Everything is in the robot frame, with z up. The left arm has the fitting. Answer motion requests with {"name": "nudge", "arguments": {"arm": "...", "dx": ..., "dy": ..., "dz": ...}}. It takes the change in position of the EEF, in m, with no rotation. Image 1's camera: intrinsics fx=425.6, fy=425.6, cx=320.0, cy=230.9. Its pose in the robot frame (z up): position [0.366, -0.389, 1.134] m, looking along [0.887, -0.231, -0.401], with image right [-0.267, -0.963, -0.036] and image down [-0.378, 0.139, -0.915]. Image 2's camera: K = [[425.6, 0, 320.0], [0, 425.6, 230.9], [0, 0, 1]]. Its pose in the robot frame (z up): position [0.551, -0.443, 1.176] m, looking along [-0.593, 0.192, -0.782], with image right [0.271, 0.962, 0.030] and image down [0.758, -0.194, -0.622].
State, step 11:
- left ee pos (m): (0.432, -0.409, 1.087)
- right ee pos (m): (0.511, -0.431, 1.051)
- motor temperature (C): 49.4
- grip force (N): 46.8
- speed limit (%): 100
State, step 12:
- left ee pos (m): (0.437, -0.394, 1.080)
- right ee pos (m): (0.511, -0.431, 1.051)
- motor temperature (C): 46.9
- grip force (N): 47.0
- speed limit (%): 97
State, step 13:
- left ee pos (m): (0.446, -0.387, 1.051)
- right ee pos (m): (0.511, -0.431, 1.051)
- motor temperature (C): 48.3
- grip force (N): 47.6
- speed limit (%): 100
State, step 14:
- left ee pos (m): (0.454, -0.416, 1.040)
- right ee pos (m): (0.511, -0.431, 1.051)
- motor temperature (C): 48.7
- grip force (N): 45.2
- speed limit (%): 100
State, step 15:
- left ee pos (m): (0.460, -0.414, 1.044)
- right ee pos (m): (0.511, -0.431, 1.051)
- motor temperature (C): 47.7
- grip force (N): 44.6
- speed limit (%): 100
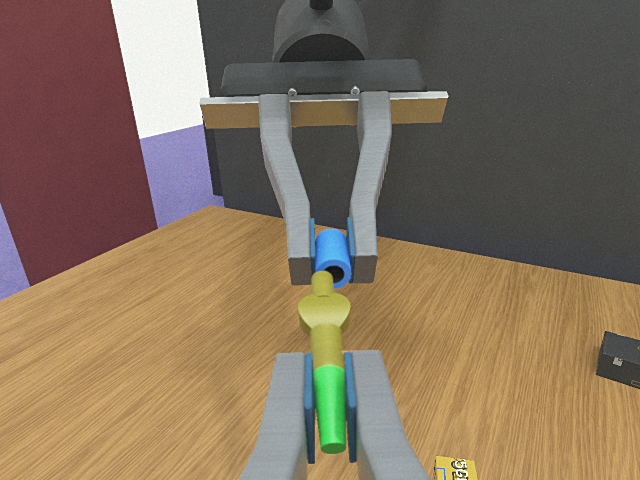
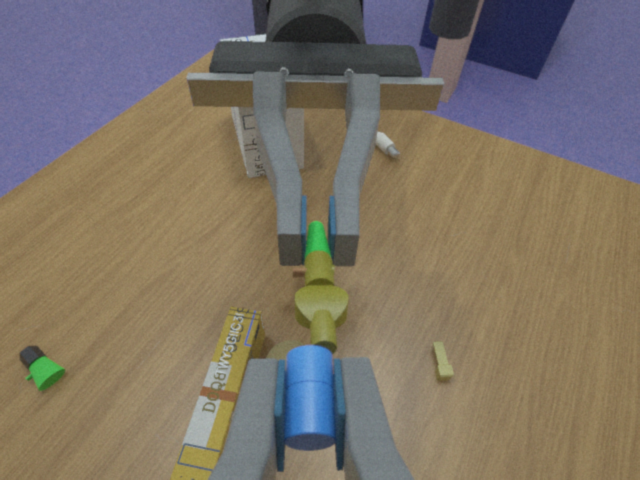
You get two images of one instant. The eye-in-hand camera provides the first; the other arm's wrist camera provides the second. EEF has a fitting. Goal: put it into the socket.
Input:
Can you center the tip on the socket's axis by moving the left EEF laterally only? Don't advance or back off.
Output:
{"name": "nudge", "arguments": {"arm": "left", "dx": -0.001, "dy": -0.004, "dz": 0.000}}
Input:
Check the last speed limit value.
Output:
100%
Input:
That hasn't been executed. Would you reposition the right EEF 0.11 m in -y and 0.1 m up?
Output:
{"name": "nudge", "arguments": {"arm": "right", "dx": 0.000, "dy": -0.110, "dz": 0.100}}
